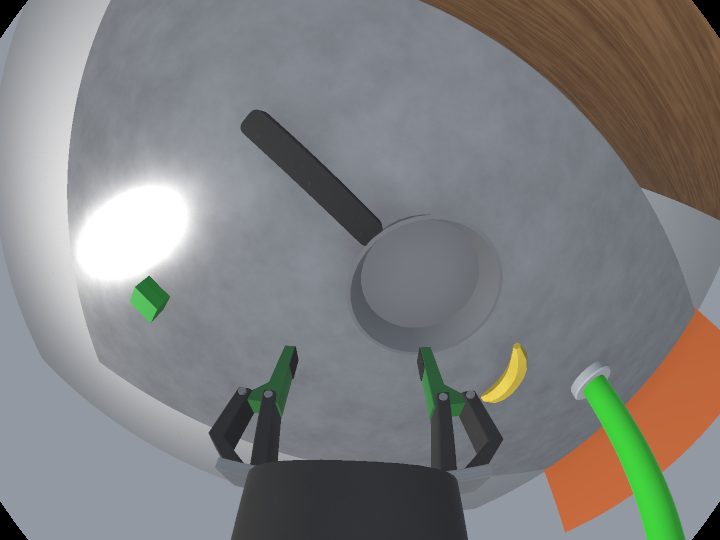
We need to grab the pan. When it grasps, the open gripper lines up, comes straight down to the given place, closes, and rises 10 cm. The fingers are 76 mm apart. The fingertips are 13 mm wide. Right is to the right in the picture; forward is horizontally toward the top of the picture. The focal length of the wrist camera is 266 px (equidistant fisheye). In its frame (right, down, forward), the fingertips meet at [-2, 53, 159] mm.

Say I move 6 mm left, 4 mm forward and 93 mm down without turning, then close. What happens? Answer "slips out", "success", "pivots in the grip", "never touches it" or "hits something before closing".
pivots in the grip

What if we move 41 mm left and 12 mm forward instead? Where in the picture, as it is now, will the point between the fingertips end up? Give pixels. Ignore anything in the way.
[289, 338]

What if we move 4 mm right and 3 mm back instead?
[363, 358]

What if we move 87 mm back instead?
[358, 426]

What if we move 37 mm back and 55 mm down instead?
[359, 342]

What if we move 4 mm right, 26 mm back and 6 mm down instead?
[363, 375]

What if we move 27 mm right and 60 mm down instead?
[392, 303]

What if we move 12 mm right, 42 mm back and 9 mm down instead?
[374, 385]

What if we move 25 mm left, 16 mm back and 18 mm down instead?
[322, 352]
